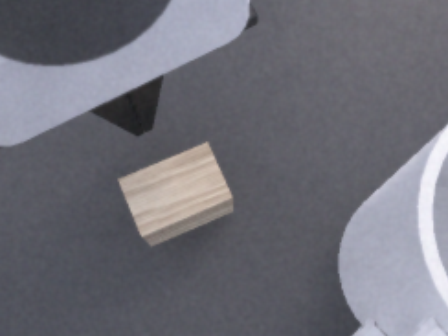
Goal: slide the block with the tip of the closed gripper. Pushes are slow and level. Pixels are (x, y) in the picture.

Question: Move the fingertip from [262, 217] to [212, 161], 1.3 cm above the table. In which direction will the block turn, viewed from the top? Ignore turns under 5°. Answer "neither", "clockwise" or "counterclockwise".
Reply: counterclockwise
